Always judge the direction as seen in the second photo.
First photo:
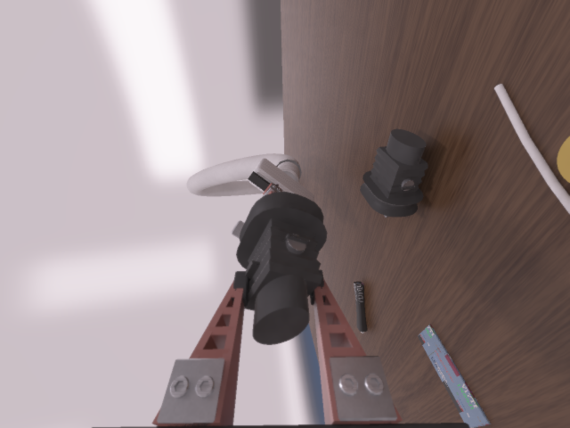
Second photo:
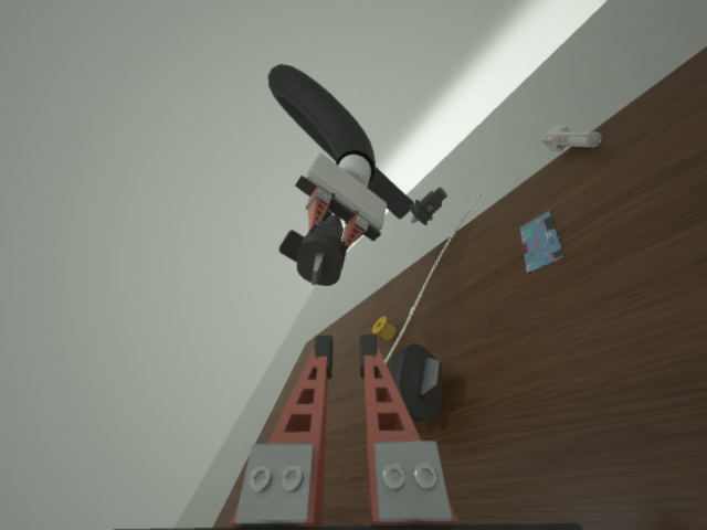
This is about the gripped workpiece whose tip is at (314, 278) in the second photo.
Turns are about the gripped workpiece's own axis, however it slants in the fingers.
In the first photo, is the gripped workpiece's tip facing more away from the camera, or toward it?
away
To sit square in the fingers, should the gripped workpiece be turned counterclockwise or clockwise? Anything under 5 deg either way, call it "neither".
clockwise
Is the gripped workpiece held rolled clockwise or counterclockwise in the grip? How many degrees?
counterclockwise, 25 deg
